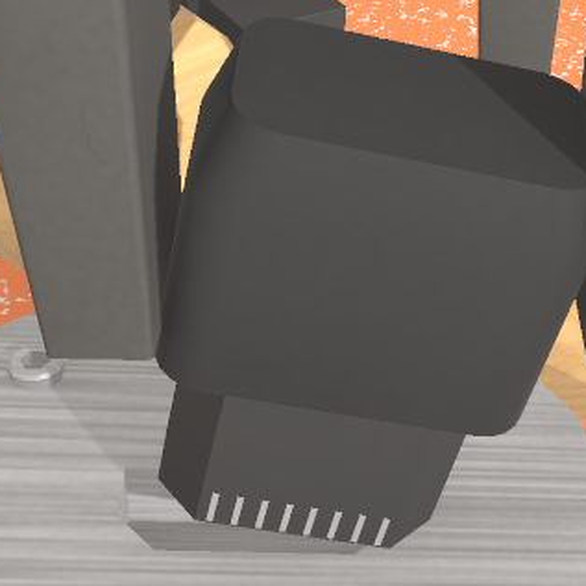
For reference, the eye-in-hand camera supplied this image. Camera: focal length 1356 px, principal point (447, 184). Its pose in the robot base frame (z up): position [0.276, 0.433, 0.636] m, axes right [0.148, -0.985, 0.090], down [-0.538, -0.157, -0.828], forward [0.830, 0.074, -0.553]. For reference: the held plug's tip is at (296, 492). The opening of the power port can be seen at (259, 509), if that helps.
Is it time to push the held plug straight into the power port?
No. Swing the held plug's back end 9 degrees left and 7 degrees to the far side, pivoting on its tip. Shift the held plug 3.0 mm left. Then slide it straight in.
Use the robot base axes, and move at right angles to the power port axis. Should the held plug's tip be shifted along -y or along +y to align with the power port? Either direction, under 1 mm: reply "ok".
+y
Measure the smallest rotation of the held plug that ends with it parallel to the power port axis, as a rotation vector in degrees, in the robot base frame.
[-11, 4, 0]
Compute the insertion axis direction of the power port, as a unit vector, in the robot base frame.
[0.00, 0.00, -1.00]
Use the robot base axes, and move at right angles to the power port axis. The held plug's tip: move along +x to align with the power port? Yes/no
no
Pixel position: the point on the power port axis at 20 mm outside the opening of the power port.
(262, 322)
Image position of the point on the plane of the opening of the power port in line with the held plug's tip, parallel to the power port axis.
(295, 510)
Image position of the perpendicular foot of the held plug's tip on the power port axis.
(259, 492)
